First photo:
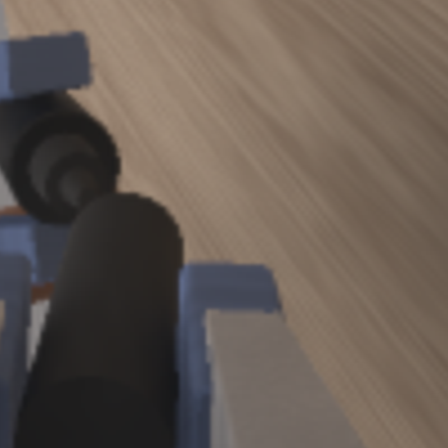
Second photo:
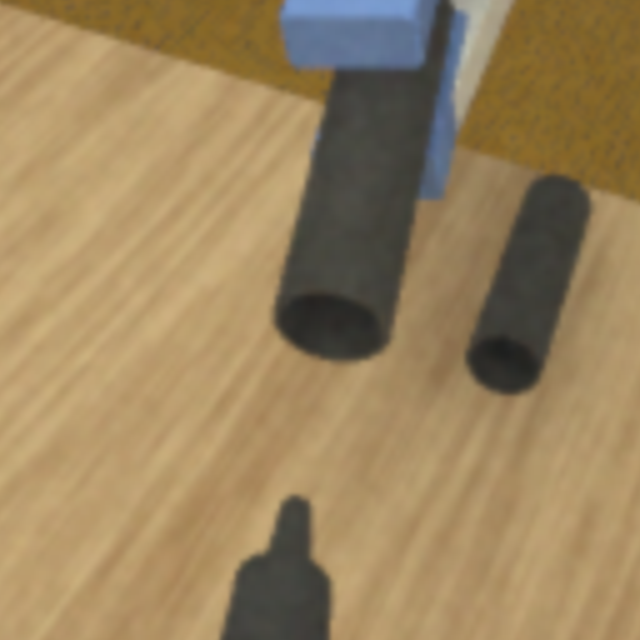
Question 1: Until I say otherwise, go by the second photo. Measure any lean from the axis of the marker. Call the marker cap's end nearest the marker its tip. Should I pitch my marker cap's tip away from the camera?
No.
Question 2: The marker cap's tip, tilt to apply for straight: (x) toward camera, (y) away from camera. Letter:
x
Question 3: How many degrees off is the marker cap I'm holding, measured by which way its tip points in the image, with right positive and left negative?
-3°
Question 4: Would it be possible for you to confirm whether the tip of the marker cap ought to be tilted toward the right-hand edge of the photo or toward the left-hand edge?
It ought to be tilted toward the right-hand edge.
